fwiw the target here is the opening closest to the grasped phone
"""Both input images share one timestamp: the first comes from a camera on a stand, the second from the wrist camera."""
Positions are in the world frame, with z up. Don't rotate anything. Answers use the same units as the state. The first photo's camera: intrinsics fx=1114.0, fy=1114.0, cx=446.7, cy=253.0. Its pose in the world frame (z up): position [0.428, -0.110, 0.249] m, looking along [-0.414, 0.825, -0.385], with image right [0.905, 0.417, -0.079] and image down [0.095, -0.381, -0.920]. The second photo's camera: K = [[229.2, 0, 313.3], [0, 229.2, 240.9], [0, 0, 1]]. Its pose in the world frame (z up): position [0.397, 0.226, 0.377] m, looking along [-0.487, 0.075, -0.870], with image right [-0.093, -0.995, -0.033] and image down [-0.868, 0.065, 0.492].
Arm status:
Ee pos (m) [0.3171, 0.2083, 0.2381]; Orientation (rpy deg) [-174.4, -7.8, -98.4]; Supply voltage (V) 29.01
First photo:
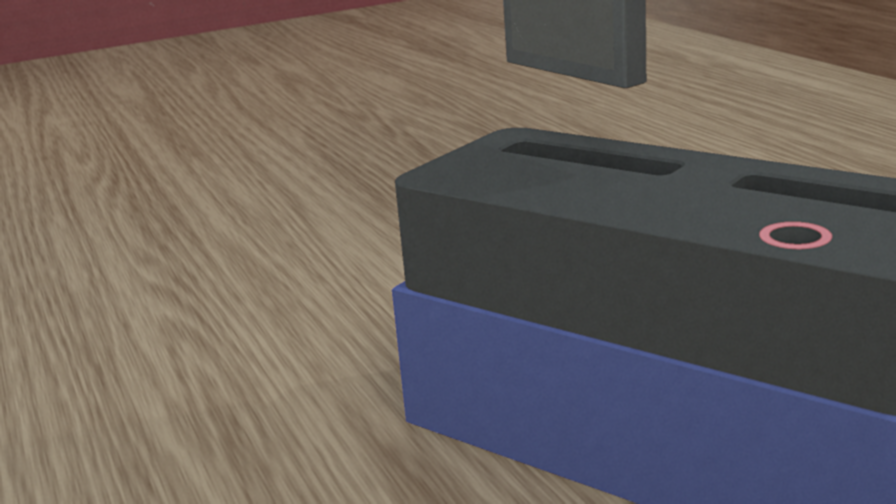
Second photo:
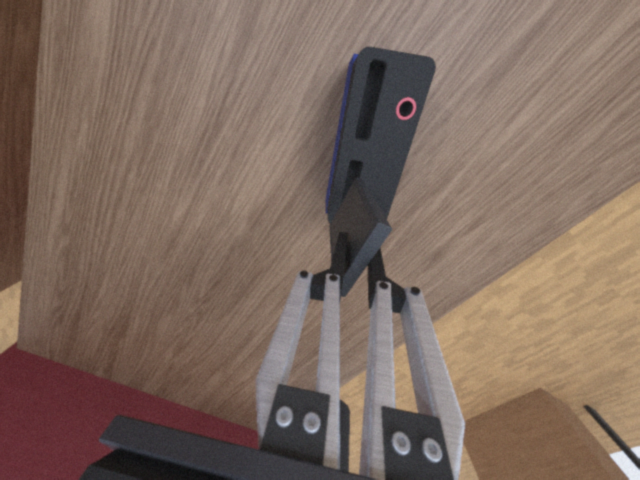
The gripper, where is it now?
[0.3171, 0.2083, 0.2381]

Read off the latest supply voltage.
29.01 V

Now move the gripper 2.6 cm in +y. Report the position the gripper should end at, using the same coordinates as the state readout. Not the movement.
[0.3171, 0.2343, 0.2381]

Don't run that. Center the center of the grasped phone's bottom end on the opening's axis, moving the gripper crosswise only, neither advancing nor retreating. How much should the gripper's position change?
[0.0064, -0.0072, 0.0000]
